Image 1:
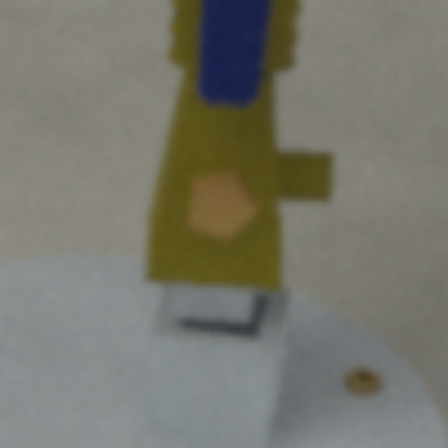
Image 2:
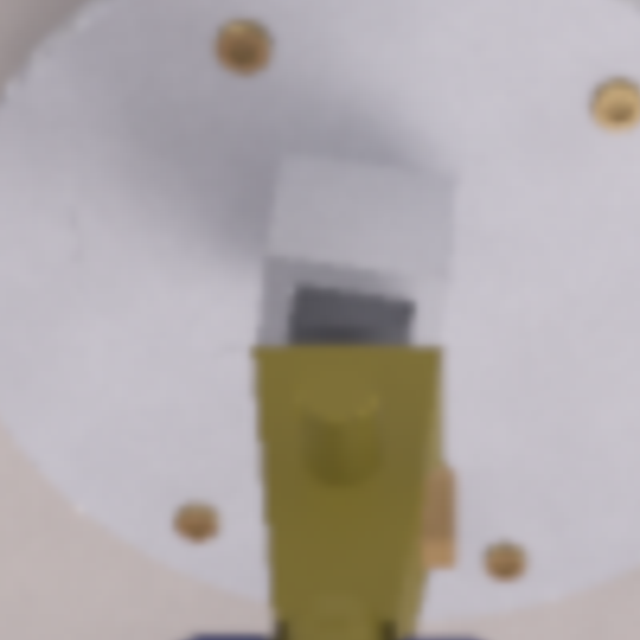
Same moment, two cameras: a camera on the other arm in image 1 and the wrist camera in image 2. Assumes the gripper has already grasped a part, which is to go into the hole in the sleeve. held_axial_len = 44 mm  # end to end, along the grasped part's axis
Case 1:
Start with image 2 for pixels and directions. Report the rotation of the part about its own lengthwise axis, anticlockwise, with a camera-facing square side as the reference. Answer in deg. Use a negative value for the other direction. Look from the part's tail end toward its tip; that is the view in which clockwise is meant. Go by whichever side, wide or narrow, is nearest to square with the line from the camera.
5.0
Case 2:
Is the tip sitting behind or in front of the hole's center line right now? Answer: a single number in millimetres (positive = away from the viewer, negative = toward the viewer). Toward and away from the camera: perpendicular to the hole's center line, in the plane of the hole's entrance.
1.4
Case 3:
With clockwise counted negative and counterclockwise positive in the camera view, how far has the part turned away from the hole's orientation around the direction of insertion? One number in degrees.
+9.5°
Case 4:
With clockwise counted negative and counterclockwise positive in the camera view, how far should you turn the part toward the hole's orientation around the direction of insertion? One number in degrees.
-9.5°
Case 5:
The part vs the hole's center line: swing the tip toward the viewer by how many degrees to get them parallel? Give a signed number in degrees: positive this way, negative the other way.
-0.3
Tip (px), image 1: (209, 299)
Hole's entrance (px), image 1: (221, 311)
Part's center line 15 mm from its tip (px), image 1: (220, 183)
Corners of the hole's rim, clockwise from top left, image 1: (187, 284), (269, 297), (256, 339), (172, 326)
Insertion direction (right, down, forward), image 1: [-0.02, 0.83, 0.56]
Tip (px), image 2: (355, 369)
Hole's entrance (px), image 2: (348, 339)
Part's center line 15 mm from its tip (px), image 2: (347, 504)
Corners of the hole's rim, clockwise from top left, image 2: (293, 283), (417, 300), (400, 393), (281, 377)
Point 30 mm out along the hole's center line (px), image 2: (318, 623)
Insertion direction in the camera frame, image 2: [0.00, -0.67, 0.74]
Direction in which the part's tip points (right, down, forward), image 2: [-0.02, -0.68, 0.74]
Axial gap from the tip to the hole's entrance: 1.9 mm
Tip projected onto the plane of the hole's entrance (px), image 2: (356, 354)
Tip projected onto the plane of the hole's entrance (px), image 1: (208, 313)
